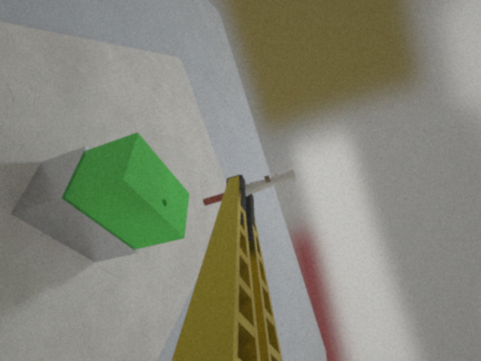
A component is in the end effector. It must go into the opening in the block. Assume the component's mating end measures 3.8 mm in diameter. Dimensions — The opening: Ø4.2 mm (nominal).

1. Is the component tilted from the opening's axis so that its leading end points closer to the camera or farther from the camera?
closer
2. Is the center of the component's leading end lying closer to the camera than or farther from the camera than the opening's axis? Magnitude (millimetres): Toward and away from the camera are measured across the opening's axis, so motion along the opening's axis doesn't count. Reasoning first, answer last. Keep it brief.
Leading end at (204, 202), opening at (164, 202)
Gap along the axis ≈ 21.4 mm
Pushed straight in, it lands at (168, 211)
Its miss has a component of 1.4 px farther from the camera
Scale that way ≈ 0.96 px/mm
Offset = 1.4 / 0.96 = 1.5 mm
So: farther, 1.5 mm
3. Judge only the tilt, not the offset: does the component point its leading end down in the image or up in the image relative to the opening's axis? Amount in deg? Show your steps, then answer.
Leading end at (204, 202)
30 mm back along its center line: (259, 185)
If it were straight, that would be at (258, 188)
The difference has a component of 2.1 px up in the image
At about 1.99 px/mm, that's 2.1 / 1.99 = 1.1 mm
Its rear end leans asin(1.1 / 30) = 2° that way, so its leading end points down in the image
So: down, 2 deg
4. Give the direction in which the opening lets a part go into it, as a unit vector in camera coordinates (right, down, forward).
[-0.93, 0.25, 0.26]
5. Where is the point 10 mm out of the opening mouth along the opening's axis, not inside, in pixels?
(181, 198)
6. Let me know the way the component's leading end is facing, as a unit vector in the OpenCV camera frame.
[-0.95, 0.29, 0.11]
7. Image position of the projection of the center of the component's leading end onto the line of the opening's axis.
(200, 192)
